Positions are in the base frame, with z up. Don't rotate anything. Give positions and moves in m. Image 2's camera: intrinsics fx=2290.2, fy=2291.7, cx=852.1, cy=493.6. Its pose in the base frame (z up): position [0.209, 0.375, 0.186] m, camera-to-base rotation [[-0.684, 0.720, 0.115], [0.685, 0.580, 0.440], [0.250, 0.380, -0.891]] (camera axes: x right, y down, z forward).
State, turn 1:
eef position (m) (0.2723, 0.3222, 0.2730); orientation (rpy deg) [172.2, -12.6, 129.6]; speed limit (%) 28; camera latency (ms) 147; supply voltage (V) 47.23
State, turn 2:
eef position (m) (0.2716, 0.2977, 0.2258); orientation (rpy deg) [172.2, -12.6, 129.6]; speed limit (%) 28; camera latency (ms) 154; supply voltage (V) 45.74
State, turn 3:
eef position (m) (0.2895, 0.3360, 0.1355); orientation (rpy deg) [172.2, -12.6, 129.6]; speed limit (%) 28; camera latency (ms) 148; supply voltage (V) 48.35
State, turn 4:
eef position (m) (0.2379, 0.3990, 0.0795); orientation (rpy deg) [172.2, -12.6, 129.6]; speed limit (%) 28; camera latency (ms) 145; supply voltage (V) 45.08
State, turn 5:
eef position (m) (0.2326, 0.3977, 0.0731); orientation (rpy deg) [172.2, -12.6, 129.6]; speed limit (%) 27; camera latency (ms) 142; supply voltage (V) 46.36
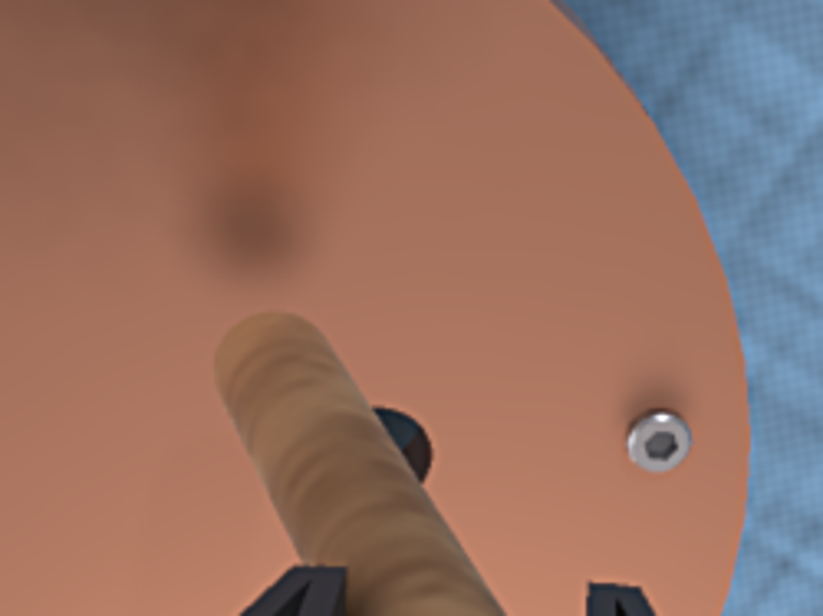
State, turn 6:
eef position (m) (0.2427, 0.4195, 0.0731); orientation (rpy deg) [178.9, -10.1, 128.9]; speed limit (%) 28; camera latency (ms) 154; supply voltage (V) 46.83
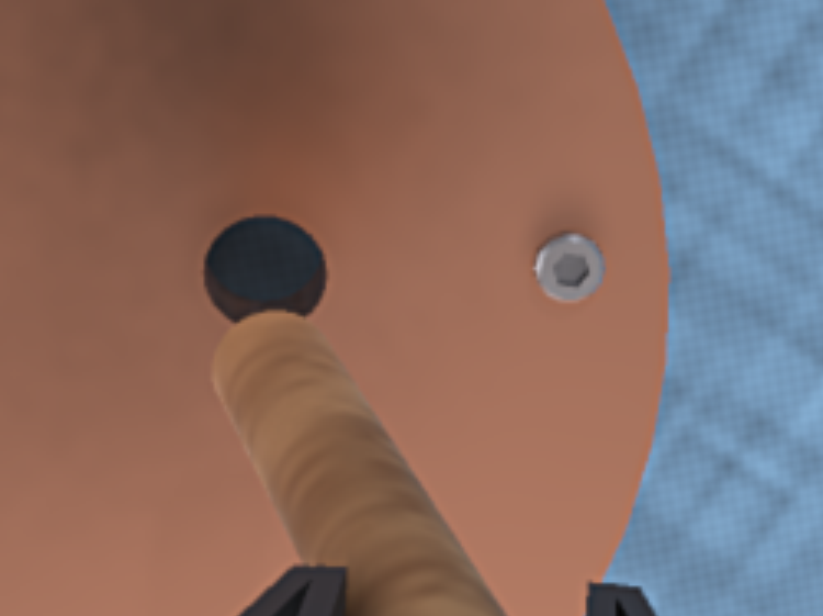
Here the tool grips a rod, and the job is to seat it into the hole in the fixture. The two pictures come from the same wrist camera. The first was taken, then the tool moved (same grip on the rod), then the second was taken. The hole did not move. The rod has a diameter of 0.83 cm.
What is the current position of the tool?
(0.2427, 0.4195, 0.0731)
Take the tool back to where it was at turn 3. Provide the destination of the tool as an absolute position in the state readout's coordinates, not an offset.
(0.2895, 0.3360, 0.1355)
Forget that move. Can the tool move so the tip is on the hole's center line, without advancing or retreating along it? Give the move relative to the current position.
(-0.0022, -0.0022, 0.0000)
